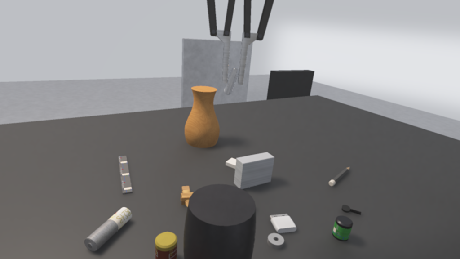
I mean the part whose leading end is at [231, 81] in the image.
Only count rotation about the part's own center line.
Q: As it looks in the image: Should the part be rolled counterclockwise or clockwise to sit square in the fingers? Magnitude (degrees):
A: 14.7° counterclockwise

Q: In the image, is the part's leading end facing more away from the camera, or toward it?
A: toward

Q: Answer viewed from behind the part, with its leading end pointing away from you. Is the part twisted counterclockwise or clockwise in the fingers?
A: counterclockwise
